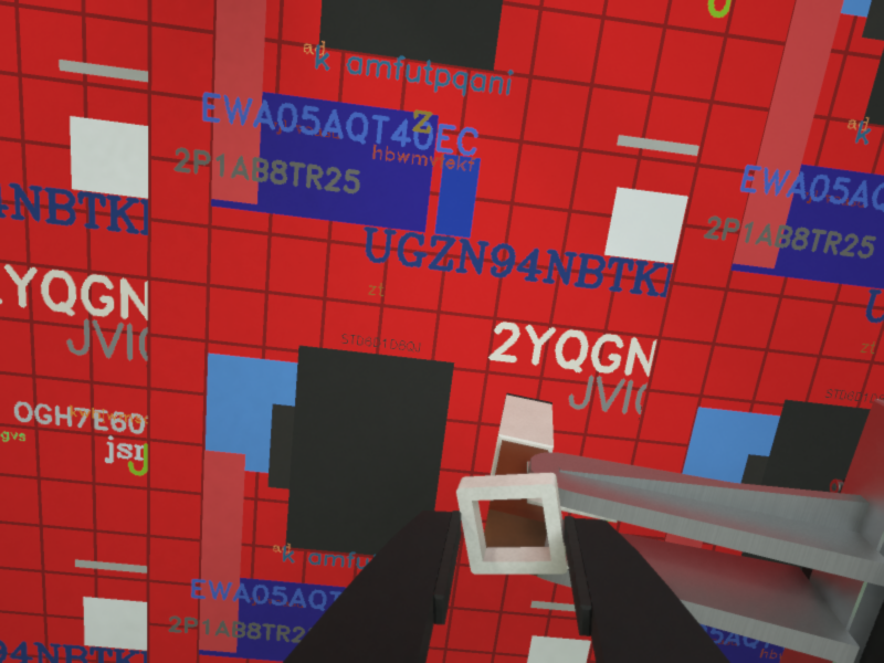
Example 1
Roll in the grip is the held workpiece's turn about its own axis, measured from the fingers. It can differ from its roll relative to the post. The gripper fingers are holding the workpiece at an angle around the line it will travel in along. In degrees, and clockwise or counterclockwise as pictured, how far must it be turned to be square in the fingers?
9 degrees, clockwise

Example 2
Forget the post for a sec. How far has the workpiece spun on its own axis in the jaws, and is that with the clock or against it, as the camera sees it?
9 degrees against the clock

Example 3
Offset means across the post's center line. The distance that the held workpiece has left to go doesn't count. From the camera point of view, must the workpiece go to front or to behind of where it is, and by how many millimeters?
To behind, 11 mm

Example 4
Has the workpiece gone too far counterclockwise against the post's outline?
Yes

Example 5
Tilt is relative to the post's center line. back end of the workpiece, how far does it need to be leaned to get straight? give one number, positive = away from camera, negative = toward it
-2°

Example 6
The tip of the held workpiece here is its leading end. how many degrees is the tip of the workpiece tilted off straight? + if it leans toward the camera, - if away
+2°

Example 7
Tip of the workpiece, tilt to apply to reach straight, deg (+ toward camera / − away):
-2°

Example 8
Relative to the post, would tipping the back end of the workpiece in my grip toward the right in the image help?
Yes
